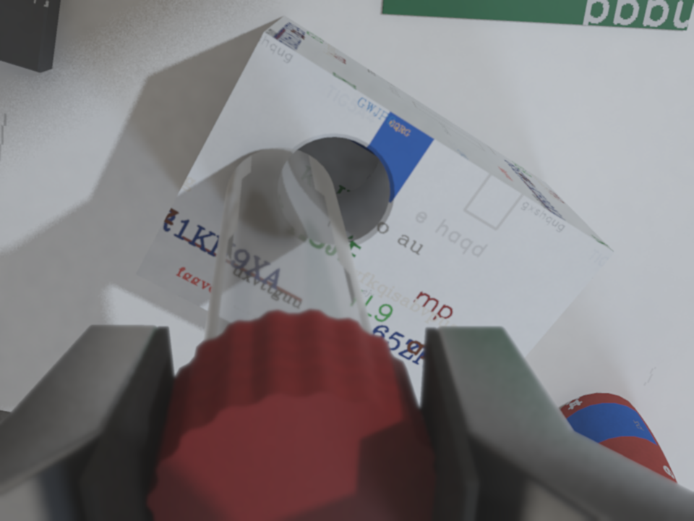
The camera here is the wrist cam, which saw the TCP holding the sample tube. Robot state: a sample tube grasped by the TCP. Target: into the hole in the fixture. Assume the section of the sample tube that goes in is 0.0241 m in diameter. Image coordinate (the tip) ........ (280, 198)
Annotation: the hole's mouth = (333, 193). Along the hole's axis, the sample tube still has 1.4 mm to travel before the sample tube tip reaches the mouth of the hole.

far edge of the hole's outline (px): (325, 245)
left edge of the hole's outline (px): (277, 185)
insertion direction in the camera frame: [-0.01, -0.41, 0.91]
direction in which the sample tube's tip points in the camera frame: [-0.11, -0.46, 0.88]
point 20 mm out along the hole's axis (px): (333, 226)
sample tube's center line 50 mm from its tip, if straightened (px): (253, 305)
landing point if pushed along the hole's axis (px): (281, 196)
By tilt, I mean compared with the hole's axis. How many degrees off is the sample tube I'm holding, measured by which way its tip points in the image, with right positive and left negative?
-6.2°
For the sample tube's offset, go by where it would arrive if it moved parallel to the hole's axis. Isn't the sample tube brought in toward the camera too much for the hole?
No
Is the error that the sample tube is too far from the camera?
Yes
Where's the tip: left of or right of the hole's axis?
left
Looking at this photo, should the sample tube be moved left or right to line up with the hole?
It should be moved right.
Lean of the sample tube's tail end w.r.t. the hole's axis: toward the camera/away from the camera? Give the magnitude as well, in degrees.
away, 2.0°
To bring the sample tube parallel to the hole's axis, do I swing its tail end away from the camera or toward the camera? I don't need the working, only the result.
toward
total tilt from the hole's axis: 6.5°
